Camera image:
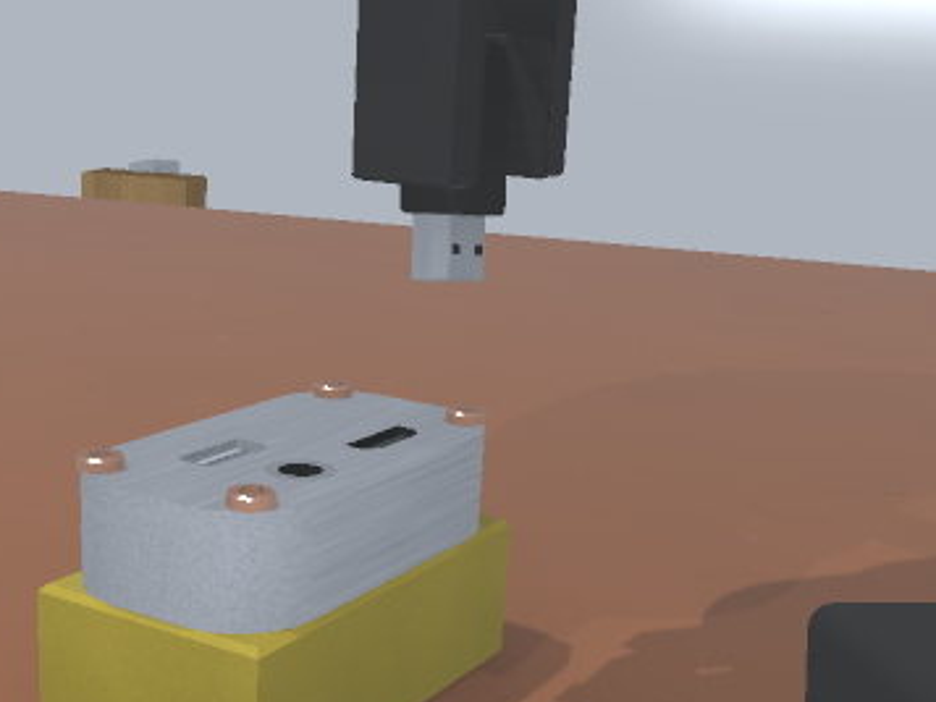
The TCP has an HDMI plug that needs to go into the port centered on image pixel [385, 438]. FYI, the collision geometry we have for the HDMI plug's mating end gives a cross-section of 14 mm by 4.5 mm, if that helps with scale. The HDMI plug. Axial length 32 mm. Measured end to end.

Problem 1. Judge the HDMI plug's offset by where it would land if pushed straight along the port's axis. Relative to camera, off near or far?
Near
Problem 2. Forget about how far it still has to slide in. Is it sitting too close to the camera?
Yes
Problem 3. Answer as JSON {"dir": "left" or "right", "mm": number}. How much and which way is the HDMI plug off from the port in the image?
{"dir": "right", "mm": 8}
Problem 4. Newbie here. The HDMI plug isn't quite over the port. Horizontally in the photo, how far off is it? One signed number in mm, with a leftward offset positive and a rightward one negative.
-8 mm
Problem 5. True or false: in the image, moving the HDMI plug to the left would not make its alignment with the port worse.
True
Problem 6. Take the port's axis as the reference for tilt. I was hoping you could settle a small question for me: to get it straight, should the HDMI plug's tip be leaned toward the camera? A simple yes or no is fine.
No
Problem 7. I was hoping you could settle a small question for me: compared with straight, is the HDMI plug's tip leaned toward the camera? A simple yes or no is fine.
Yes
